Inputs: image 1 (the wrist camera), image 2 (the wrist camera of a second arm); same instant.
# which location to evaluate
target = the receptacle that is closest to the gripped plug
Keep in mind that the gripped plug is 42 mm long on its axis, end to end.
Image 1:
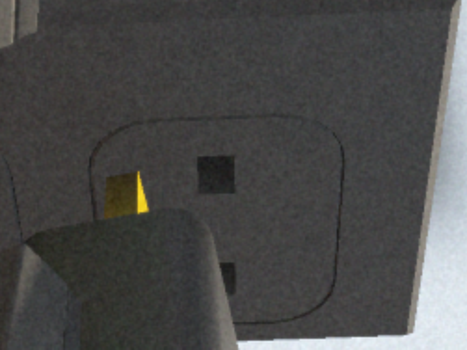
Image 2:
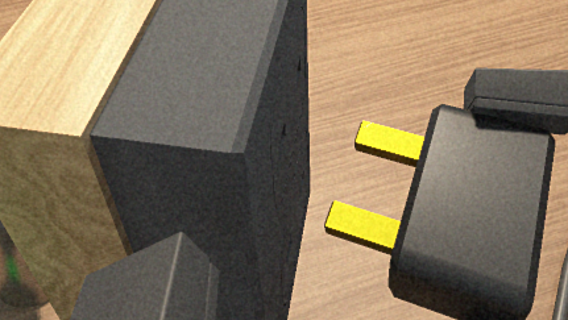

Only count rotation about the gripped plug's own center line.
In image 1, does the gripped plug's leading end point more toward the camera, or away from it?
away
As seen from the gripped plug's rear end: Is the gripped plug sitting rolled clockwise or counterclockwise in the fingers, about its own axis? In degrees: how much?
clockwise, 20.7 deg
